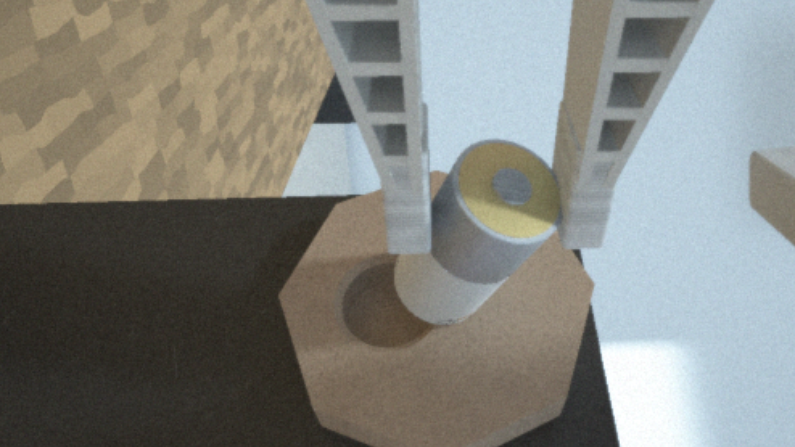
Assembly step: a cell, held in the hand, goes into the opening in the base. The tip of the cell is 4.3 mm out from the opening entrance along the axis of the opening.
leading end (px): [439, 279]
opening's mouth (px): [389, 299]
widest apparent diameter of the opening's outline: 97 px
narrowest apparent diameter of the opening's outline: 84 px
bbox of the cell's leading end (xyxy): [393, 237, 482, 325]
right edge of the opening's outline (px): [436, 293]
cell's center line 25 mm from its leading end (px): [470, 240]
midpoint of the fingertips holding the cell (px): [493, 220]
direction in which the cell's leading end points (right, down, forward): [-0.34, 0.53, 0.78]
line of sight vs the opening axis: 29 degrees
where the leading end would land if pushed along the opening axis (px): [439, 287]
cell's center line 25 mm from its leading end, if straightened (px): [437, 227]

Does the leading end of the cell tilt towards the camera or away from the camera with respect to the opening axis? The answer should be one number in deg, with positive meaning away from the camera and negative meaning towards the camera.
+9

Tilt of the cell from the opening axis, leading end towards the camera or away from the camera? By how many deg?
9 degrees away

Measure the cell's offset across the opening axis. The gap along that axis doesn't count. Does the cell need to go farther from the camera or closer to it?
Closer to the camera, by 1.9 mm.

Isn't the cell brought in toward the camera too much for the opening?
No

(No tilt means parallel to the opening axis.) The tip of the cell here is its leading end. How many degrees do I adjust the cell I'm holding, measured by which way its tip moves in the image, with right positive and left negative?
18°

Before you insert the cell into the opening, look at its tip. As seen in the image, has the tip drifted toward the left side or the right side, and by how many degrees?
The left side, 18 degrees

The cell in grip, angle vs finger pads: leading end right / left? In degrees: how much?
18 degrees left

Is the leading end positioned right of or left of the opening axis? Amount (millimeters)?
14.3 mm right

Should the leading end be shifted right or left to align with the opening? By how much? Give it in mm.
14.3 mm left
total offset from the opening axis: 14.4 mm
